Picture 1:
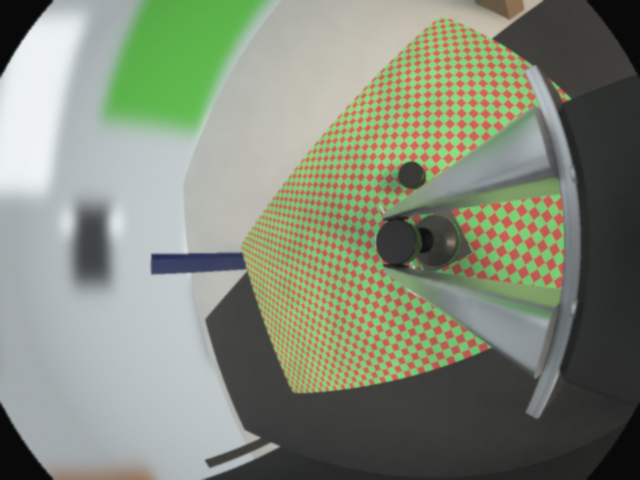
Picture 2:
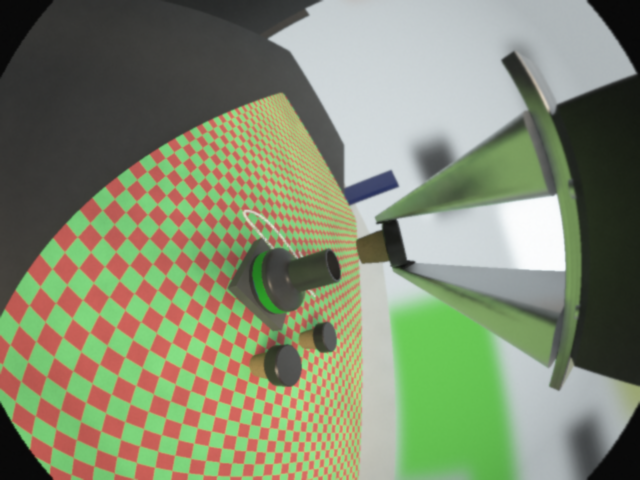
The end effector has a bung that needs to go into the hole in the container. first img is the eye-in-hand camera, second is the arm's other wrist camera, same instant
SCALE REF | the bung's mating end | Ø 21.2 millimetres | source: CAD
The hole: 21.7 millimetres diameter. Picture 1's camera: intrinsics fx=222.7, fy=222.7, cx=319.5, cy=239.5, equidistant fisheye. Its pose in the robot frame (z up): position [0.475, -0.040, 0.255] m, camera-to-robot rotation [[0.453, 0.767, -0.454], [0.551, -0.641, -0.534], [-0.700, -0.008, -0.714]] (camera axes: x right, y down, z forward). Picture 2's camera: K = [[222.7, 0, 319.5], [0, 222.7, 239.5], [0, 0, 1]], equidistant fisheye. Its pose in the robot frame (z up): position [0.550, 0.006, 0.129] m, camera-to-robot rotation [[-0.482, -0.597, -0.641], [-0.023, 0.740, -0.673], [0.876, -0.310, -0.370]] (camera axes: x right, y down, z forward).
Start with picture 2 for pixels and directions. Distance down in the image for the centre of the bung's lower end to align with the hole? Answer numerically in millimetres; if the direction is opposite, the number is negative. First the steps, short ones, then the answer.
Leading end at [359, 251], hole at [333, 265]
Gap along the axis ≈ 20.4 mm
Pushed straight in, it lands at [332, 260]
Its miss has a component of 5.2 px up in the image
Scale that way ≈ 1.43 px/mm
Offset = 5.2 / 1.43 = 3.6 mm
=> 3.6
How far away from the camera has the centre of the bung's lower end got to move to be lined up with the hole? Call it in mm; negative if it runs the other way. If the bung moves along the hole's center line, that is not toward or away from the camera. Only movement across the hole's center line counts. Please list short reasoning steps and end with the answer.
Picture 2: leading end at [359, 251], hole at [333, 265]
Picture 1: leading end at [411, 244], hole at [421, 240]
Let g be the gap along the axis, d the offset away from picture 2's camera, and s the offset downward in picture 2
s ≈ -3.6 mm
In picture 2 it looks 19.4 mm out along the axis: 0.94 g + 0.35 d = 19.4
In picture 1 it looks 7.8 mm out along the axis: 0.31 g + 0.94 d - 0.16 s = 7.8
Solving: g = 20.3 mm, d = 1.0 mm
=> -1.0
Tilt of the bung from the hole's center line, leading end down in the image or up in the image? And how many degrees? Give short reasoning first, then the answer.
Leading end at [359, 251]
20 mm back along its center line: [388, 244]
If it were straight, that would be at [388, 242]
The difference has a component of 2.4 px down in the image
At about 1.53 px/mm, that's 2.4 / 1.53 = 1.6 mm
Its tail end leans asin(1.6 / 20) = 5° that way, so its leading end points up in the image
=> Up, 5°
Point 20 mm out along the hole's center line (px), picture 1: [413, 240]
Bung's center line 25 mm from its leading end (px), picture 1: [397, 242]
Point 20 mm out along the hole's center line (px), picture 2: [360, 256]
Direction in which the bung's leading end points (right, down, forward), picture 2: [-0.90, 0.23, 0.36]
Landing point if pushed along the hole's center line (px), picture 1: [419, 244]
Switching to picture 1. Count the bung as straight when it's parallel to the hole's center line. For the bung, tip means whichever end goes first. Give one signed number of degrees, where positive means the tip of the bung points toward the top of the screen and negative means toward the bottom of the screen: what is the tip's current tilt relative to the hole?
-5
